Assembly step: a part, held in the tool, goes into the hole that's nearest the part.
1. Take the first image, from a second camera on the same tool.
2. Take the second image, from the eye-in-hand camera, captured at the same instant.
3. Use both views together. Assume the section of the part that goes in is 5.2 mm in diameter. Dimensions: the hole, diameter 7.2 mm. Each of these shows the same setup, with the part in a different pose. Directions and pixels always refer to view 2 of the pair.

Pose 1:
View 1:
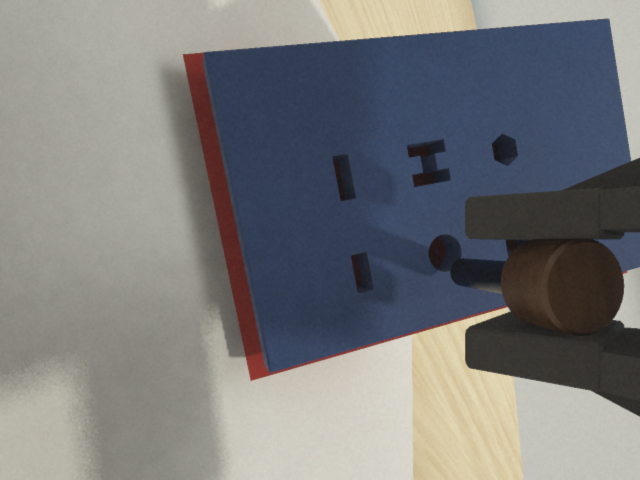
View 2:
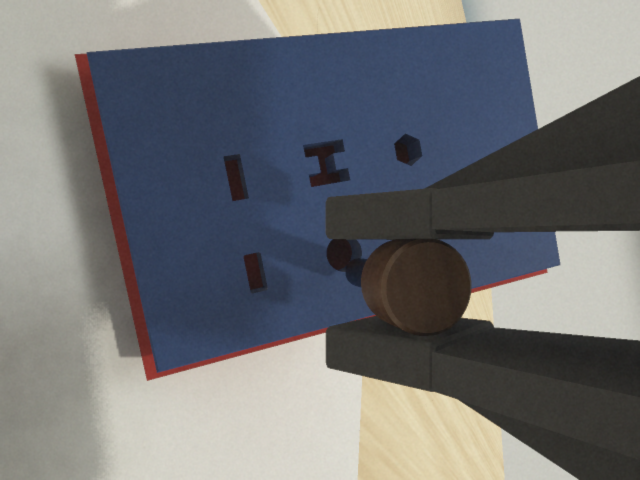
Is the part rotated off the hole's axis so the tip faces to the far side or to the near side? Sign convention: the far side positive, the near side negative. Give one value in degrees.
4
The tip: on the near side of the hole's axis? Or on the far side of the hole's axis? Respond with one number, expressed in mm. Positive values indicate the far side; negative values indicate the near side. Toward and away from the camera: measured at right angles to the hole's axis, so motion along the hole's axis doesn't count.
2.1

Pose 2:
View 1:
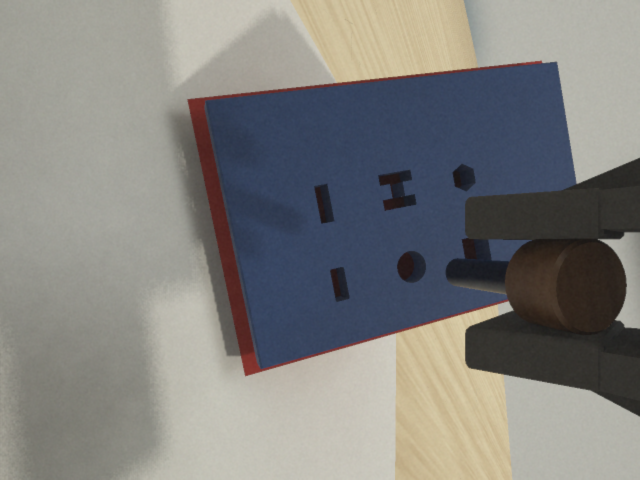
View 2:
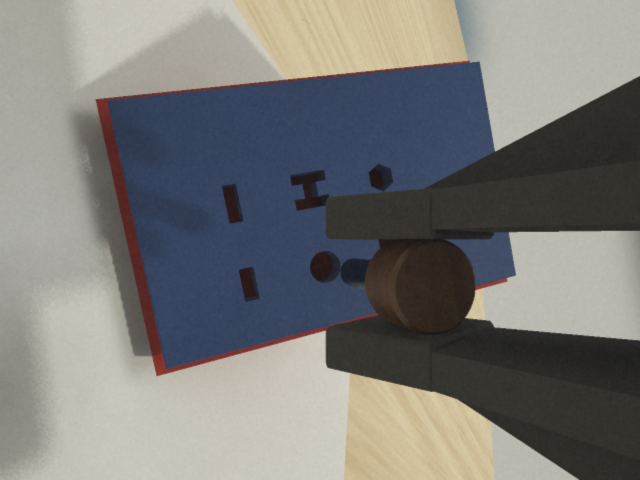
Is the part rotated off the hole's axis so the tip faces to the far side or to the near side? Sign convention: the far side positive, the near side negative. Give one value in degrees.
0
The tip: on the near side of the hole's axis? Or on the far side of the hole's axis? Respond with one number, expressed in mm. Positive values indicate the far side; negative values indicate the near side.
0.0

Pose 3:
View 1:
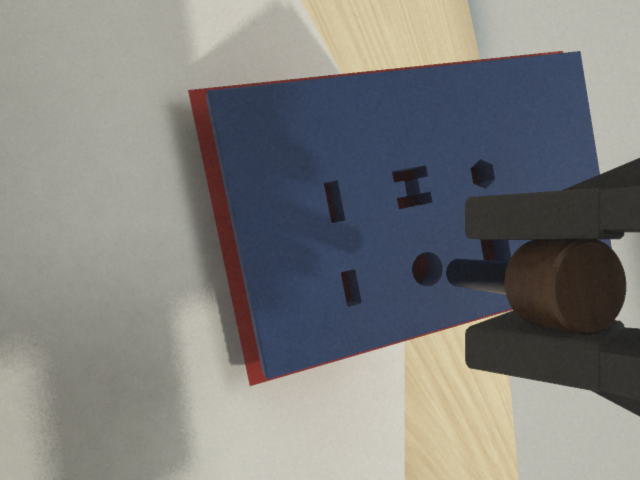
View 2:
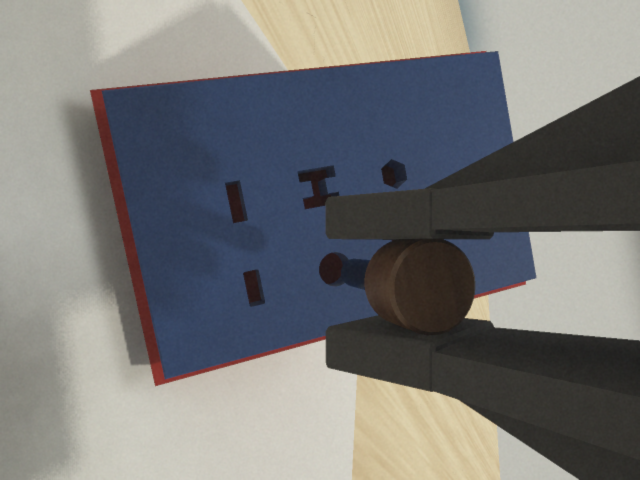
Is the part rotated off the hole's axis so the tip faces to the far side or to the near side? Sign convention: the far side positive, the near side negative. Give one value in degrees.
0
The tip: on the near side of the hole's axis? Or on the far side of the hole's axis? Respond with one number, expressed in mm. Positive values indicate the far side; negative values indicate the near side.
0.0

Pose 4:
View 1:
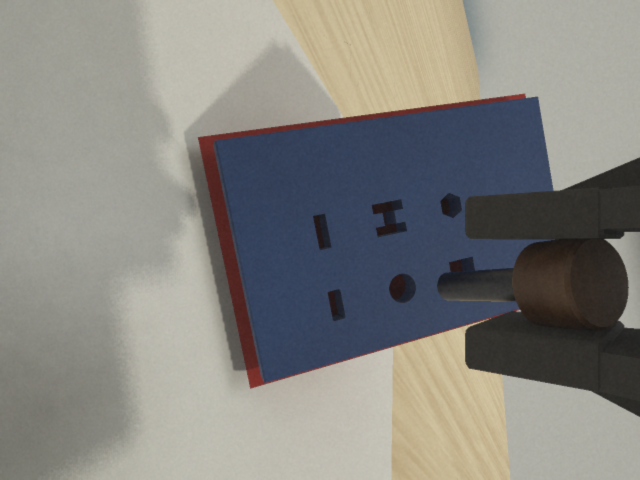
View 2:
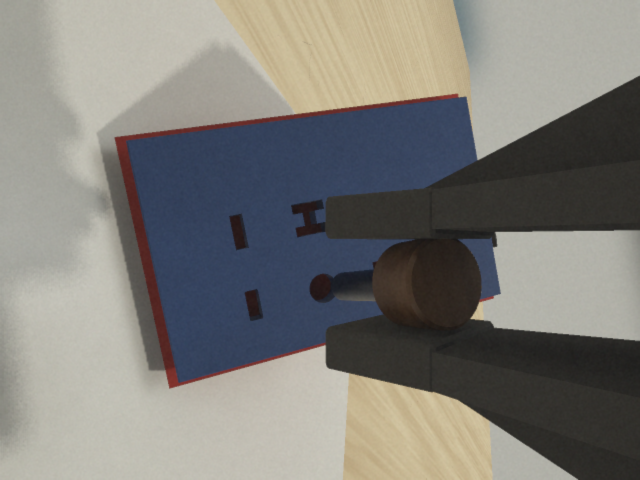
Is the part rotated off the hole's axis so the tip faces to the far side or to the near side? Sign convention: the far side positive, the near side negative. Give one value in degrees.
-6
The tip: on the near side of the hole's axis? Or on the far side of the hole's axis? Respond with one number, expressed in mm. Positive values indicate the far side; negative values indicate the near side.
-4.8

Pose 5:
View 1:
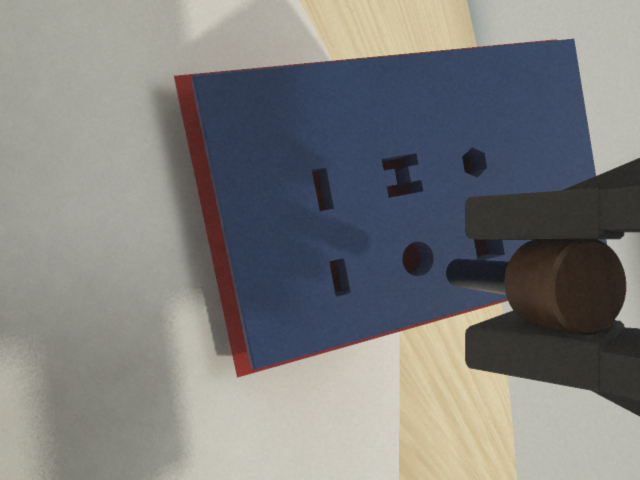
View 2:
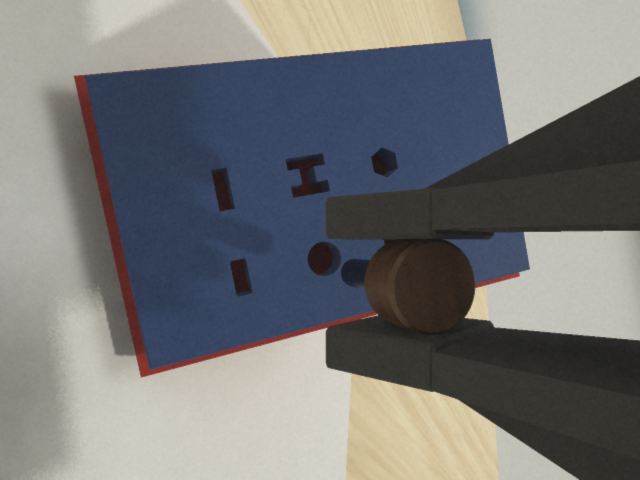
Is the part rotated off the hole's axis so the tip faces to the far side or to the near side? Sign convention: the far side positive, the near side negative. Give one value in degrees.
0
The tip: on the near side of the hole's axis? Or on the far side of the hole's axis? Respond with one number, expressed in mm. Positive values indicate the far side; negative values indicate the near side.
3.0

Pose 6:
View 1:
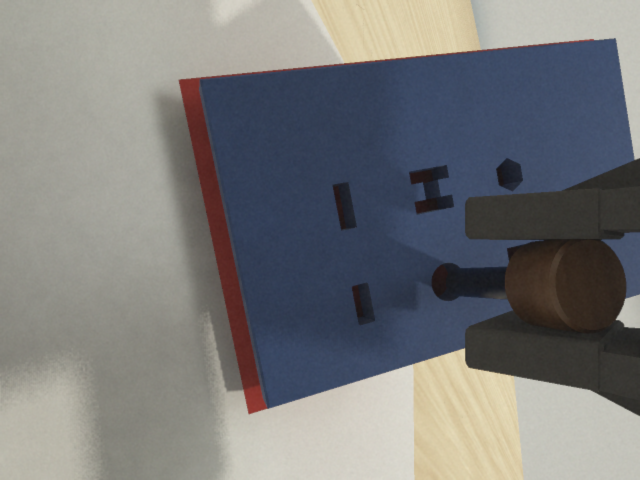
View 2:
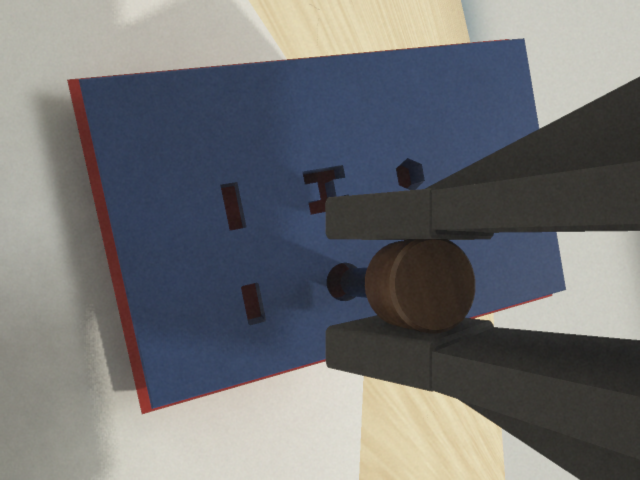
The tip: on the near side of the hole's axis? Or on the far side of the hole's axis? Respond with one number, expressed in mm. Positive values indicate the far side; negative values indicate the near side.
1.4
